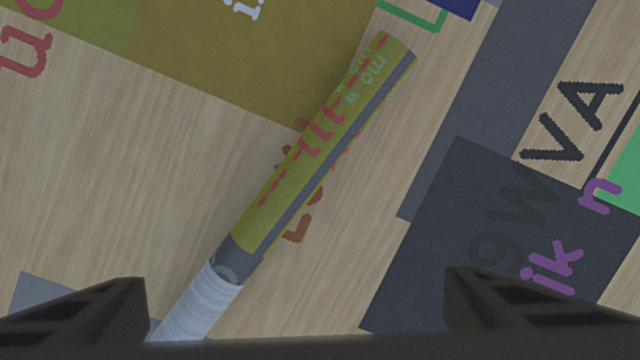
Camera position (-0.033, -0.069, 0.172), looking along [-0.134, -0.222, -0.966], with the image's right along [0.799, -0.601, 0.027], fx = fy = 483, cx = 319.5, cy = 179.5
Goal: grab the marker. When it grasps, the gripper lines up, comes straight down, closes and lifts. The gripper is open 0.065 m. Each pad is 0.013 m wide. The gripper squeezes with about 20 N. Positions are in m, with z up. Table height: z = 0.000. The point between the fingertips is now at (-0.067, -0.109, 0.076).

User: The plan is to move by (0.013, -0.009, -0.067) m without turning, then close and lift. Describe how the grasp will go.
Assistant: A finger hits the marker on the way in.

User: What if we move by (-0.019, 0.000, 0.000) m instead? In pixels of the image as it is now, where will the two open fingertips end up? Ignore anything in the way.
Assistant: (83, 349) and (372, 339)

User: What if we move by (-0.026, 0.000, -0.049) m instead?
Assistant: (136, 270) and (336, 263)

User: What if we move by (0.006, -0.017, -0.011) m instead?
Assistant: (227, 312) and (488, 303)

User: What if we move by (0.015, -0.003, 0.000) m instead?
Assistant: (209, 273) and (507, 263)

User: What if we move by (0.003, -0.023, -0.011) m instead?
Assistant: (233, 337) and (491, 328)

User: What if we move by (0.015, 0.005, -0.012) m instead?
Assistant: (197, 227) and (470, 219)

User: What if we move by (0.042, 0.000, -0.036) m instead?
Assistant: (300, 155) and (531, 149)
